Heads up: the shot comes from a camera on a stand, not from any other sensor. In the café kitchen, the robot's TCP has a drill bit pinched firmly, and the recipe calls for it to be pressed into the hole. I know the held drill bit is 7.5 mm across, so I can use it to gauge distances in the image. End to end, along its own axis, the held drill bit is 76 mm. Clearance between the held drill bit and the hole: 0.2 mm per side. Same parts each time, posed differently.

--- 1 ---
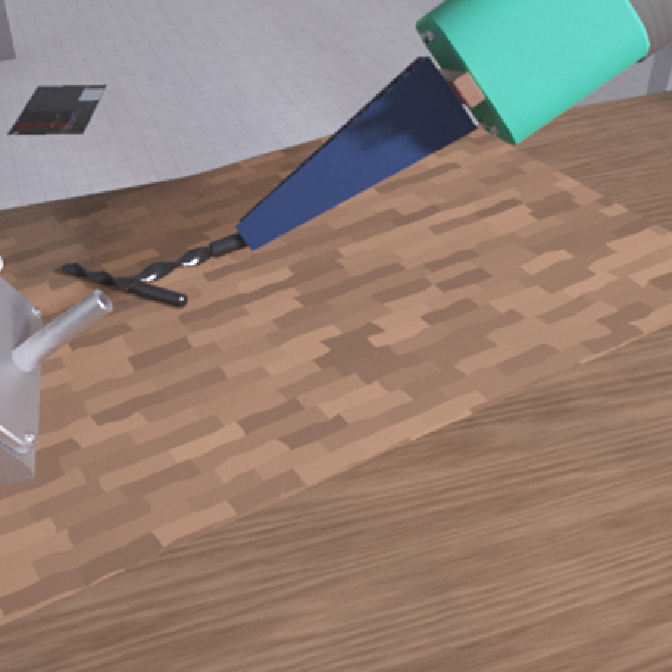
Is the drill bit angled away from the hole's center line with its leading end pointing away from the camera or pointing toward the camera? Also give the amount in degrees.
toward, 20 degrees
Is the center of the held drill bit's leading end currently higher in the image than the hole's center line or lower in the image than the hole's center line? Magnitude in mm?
higher, 1 mm

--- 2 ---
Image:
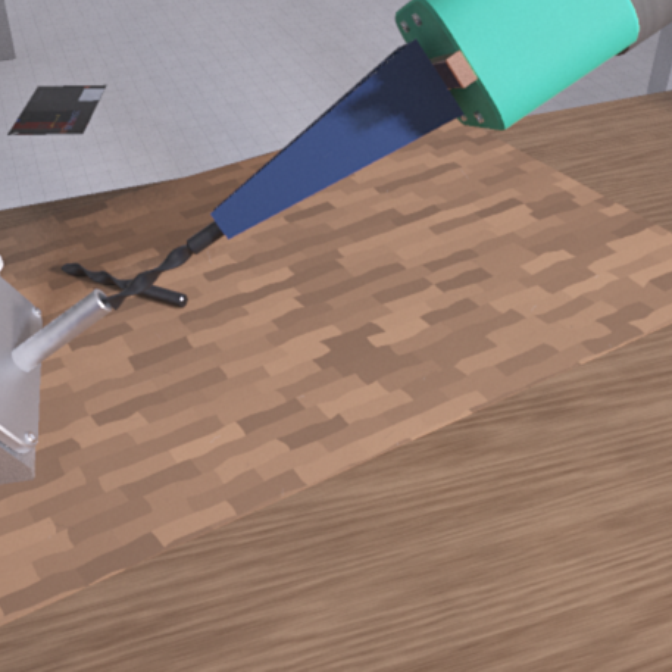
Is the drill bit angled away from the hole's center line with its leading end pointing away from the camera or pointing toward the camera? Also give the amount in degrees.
toward, 5 degrees
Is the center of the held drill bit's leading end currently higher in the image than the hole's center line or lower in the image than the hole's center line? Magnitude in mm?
lower, 3 mm

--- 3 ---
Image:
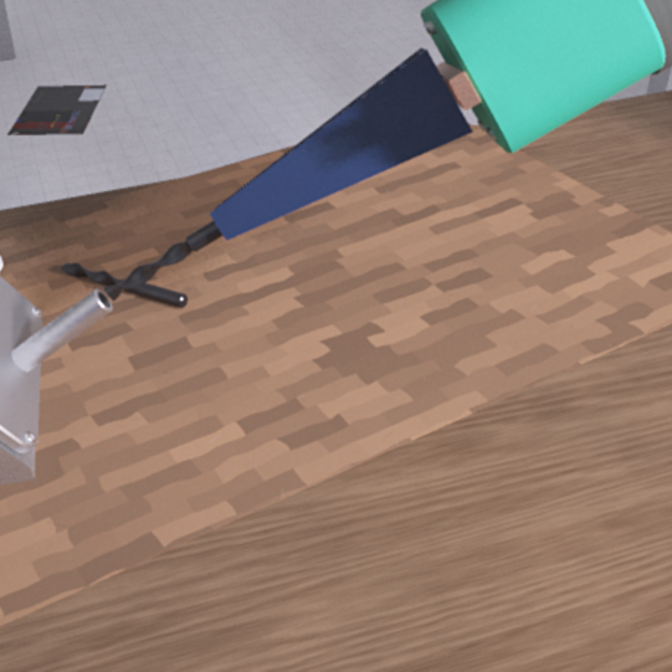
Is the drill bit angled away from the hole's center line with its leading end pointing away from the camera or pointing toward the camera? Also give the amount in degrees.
away, 2 degrees
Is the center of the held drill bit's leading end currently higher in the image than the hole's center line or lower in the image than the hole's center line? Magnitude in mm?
higher, 1 mm

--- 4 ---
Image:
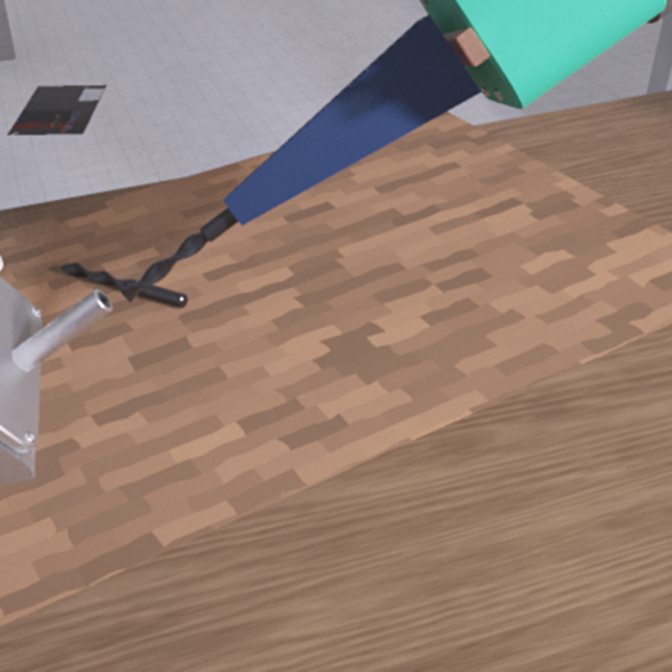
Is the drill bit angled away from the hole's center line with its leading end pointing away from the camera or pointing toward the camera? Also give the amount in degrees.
toward, 6 degrees
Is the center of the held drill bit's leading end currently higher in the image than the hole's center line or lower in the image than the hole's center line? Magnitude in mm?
lower, 4 mm

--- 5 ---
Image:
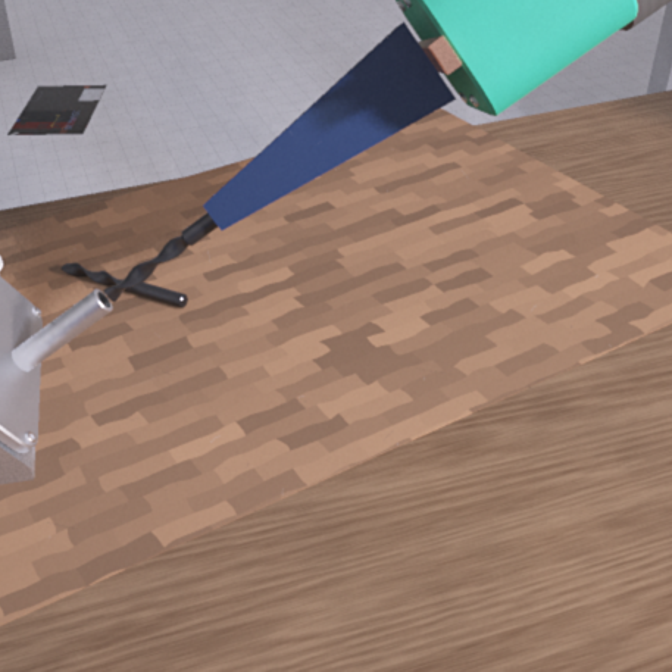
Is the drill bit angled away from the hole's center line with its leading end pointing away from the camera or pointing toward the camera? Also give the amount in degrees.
0 degrees
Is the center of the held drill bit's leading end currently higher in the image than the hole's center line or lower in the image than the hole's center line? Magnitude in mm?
0 mm

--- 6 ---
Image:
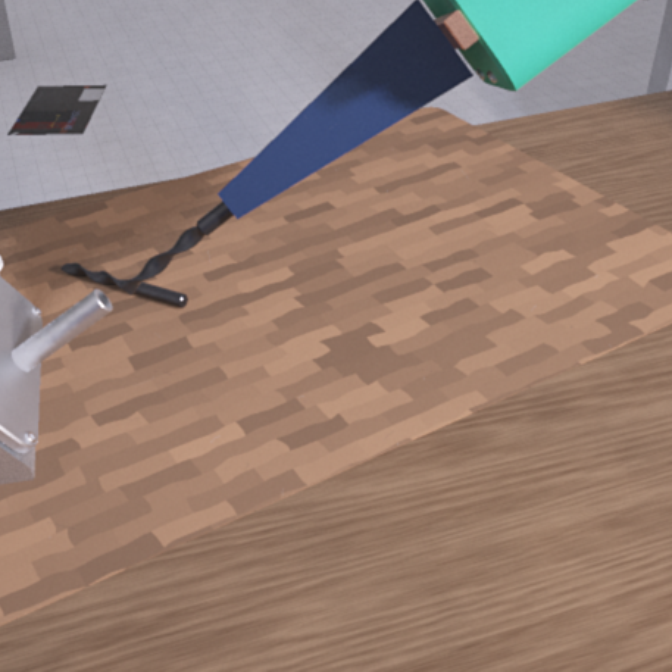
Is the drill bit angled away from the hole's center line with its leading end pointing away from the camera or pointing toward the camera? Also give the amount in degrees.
away, 1 degree
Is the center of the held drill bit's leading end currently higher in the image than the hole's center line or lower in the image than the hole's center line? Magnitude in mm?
lower, 2 mm

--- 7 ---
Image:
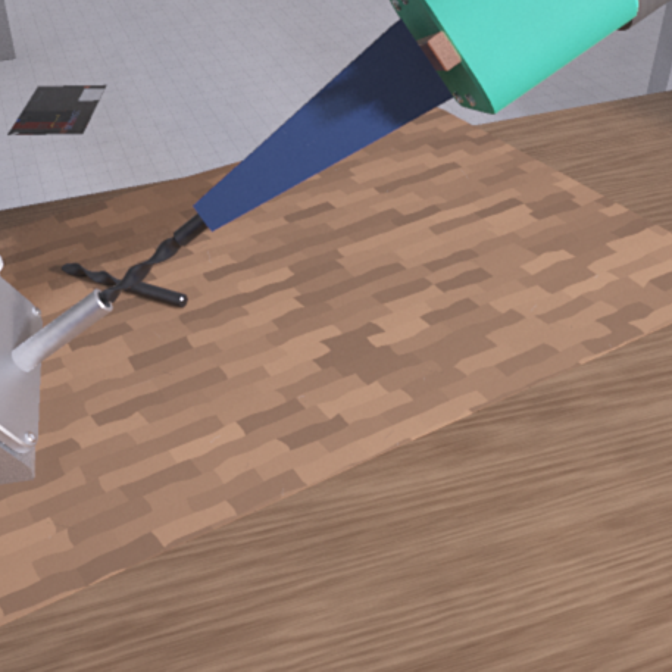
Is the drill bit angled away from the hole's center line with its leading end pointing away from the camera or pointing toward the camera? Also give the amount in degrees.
away, 8 degrees
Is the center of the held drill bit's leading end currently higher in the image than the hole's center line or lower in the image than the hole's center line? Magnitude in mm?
0 mm

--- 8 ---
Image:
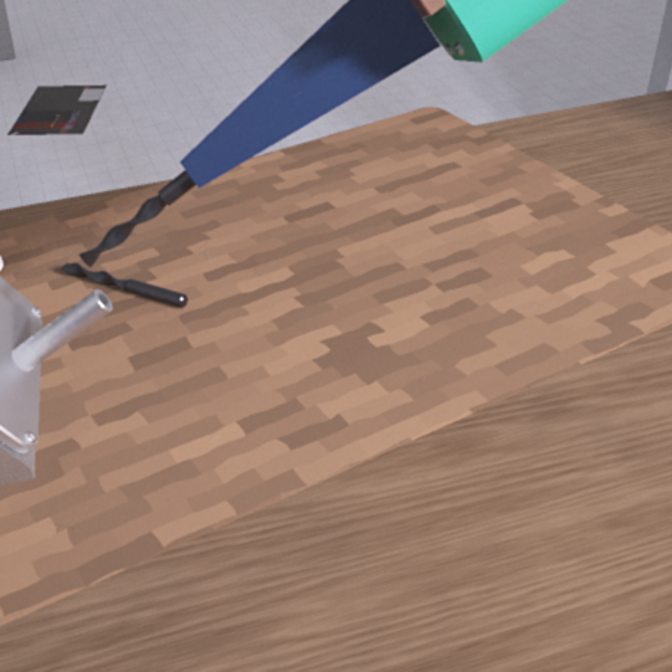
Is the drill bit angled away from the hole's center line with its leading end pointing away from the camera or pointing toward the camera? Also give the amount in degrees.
toward, 1 degree
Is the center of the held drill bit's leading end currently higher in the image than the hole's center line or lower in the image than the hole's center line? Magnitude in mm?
higher, 18 mm
